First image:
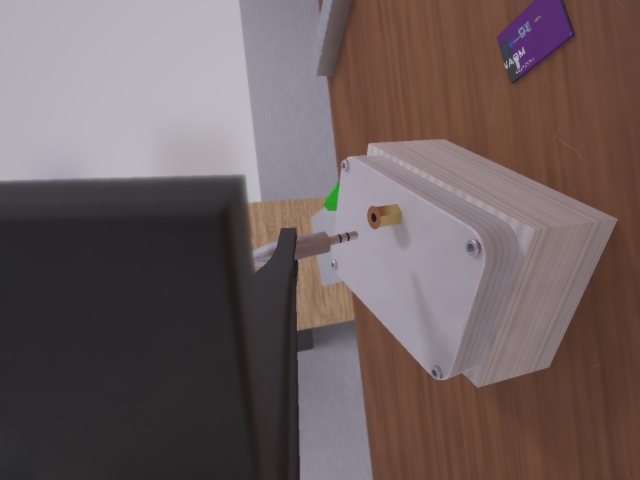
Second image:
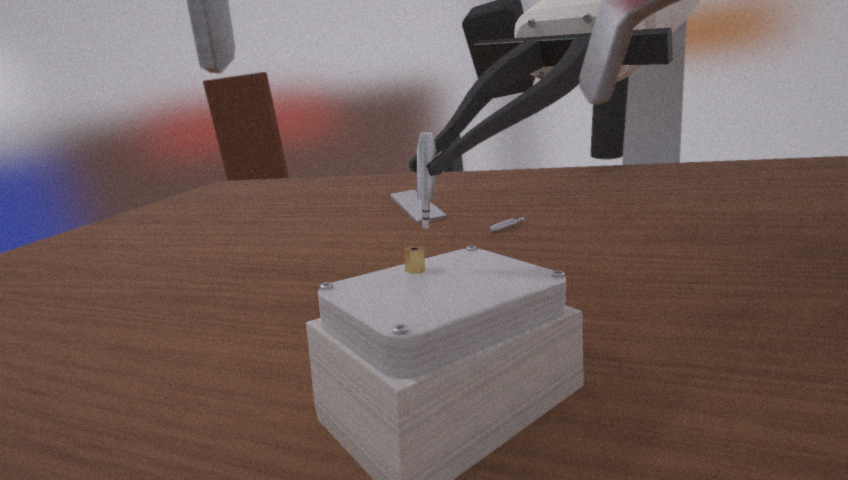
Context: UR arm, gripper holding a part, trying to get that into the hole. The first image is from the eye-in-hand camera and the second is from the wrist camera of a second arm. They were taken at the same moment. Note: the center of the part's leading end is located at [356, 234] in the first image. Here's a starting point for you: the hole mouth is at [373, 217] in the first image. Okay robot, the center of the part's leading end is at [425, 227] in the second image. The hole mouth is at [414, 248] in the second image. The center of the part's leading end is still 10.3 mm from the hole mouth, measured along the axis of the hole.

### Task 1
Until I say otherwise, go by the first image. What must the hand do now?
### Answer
Swing the part's rear end 3° toward the top of the picture, pivoting on its tip. Move the part 6 mm toward the top of the picture and 2 mm to the far side. Then slide it straight in.
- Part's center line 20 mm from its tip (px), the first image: [311, 245]
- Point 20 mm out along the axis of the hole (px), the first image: [331, 224]
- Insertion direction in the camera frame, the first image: [0.89, -0.15, 0.44]
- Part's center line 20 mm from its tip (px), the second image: [426, 185]
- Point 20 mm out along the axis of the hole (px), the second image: [412, 207]
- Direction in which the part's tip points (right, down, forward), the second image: [-0.01, 0.95, 0.30]
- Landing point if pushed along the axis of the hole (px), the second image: [426, 248]
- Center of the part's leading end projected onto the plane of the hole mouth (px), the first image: [378, 230]
